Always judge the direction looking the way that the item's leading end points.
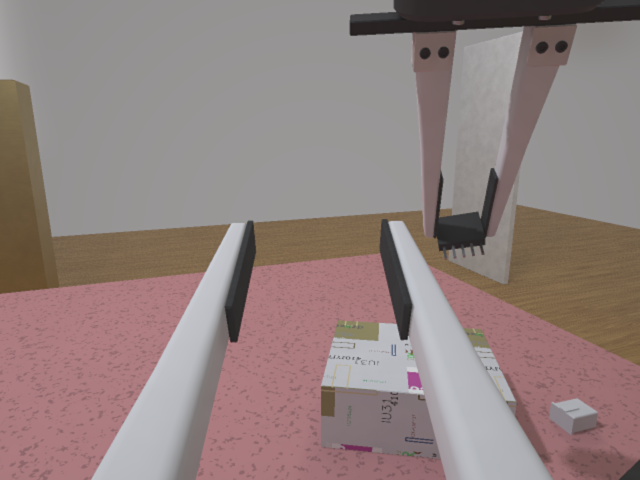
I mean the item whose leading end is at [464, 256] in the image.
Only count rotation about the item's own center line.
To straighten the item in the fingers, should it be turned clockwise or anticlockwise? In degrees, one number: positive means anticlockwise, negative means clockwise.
+12
